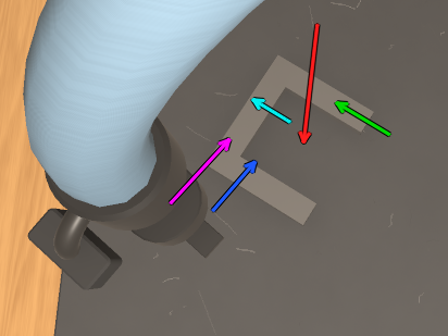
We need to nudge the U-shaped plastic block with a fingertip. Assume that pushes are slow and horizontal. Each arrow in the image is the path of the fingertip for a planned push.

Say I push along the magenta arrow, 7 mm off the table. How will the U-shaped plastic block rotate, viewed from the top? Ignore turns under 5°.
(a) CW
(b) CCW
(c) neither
a
